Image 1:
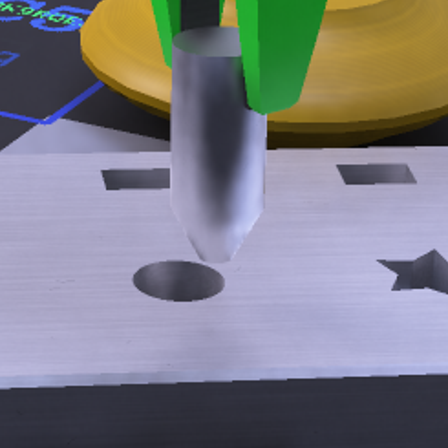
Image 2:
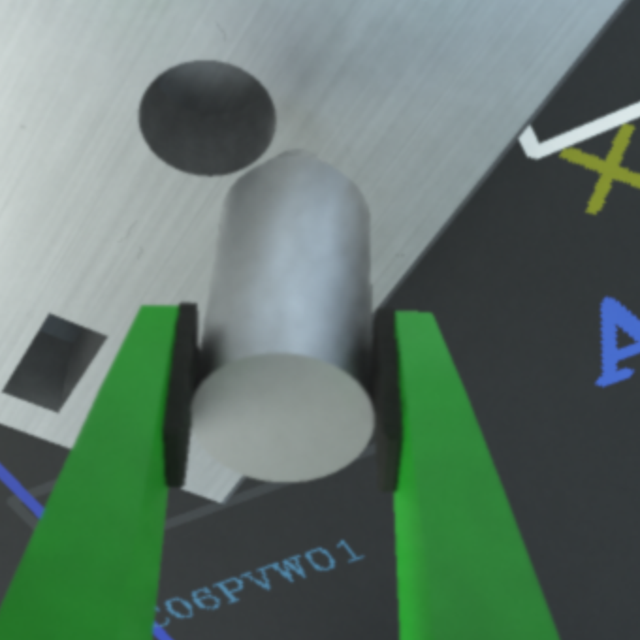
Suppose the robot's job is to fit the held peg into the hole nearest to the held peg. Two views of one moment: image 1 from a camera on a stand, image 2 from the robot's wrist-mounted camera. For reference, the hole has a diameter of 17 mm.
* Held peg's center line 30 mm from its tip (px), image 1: [219, 95]

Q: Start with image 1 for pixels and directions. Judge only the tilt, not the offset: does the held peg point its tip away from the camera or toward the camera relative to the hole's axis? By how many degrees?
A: Toward, 2°

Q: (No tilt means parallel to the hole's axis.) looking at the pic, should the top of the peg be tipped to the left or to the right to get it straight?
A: right

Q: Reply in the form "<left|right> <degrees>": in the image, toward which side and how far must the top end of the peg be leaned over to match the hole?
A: right 2
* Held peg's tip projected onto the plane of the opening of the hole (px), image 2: [297, 125]
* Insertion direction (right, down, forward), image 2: [-0.02, -0.57, 0.82]
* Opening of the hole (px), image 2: [207, 120]
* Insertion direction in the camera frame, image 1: [-0.04, 0.87, 0.49]
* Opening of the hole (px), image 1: [178, 280]
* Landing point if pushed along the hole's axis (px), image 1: [213, 304]

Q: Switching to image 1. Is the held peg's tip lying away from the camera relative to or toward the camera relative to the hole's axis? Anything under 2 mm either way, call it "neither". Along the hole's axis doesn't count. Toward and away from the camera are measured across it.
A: Toward
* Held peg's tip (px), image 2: [298, 169]
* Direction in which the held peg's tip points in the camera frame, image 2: [0.02, -0.57, 0.82]
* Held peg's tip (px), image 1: [215, 256]
